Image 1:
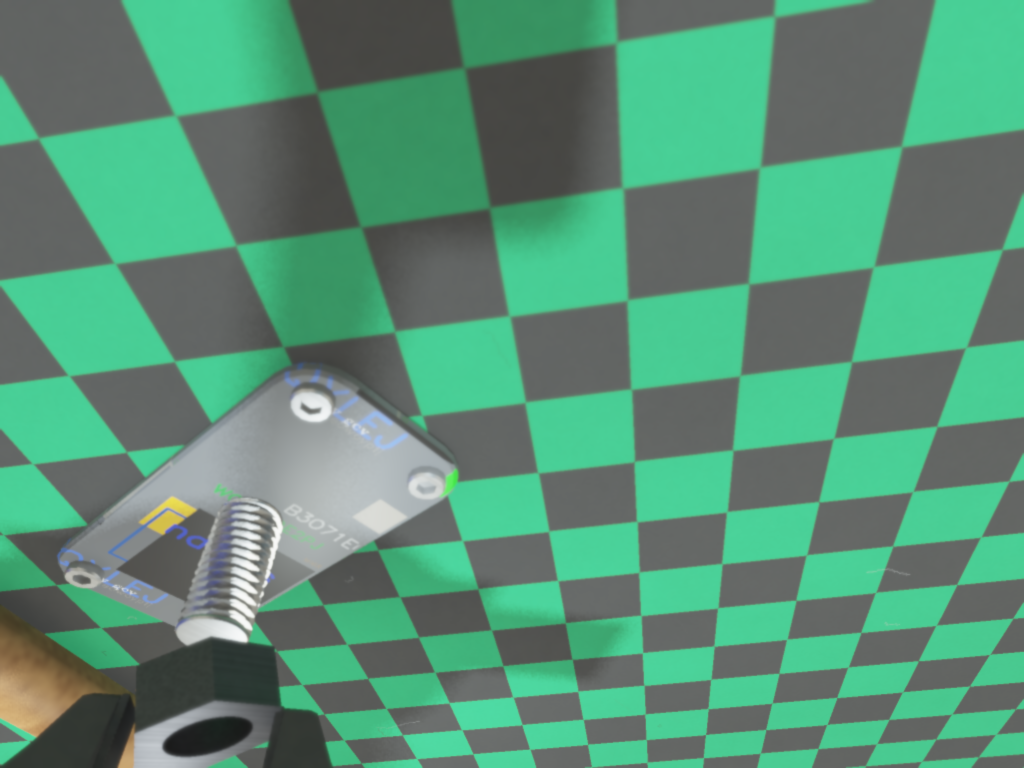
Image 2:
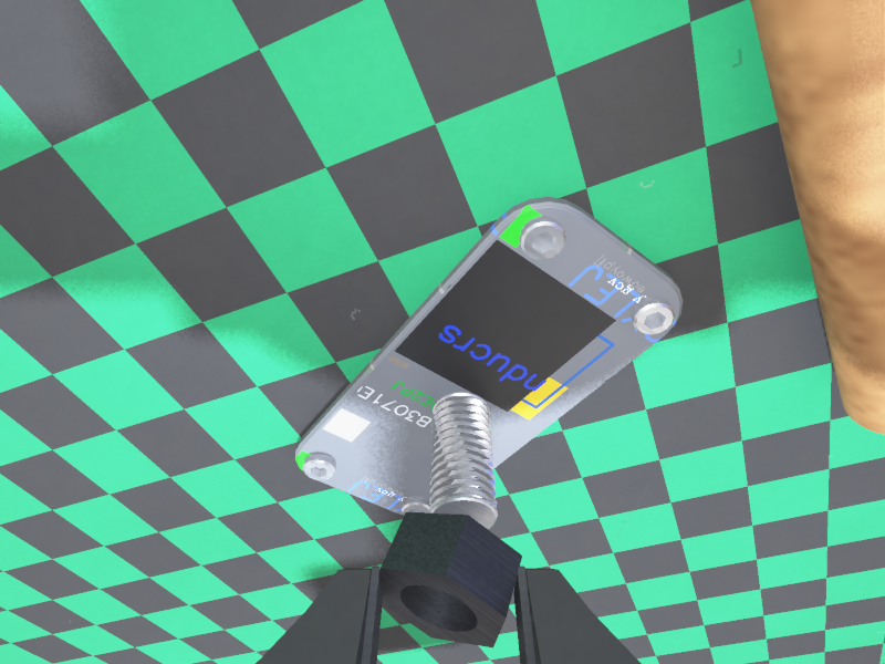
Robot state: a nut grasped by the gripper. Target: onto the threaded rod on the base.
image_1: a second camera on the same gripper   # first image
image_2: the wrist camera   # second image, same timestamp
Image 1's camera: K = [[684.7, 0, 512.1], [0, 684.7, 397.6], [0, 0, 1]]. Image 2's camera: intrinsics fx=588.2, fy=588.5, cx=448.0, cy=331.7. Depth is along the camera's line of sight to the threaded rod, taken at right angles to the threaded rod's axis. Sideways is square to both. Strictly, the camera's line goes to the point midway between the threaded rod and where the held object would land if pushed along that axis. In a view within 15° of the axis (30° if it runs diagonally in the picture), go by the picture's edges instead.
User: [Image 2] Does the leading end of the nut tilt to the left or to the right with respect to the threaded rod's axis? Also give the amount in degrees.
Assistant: 19 degrees right

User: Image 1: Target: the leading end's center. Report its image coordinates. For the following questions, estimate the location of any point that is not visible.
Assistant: (205, 672)

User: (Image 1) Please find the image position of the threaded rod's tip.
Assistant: (211, 636)

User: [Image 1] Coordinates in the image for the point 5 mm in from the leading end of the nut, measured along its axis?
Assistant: (207, 709)

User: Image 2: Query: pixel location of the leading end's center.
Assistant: (459, 549)

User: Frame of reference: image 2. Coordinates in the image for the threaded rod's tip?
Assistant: (463, 519)

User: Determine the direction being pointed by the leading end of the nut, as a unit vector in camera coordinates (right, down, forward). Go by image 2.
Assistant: [0.32, -0.61, 0.72]

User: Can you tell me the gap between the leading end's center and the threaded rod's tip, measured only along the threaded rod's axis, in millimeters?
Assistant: 5

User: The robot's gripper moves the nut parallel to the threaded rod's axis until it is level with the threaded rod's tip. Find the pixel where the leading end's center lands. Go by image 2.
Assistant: (458, 517)

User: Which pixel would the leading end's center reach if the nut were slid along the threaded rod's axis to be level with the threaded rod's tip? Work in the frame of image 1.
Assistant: (216, 638)
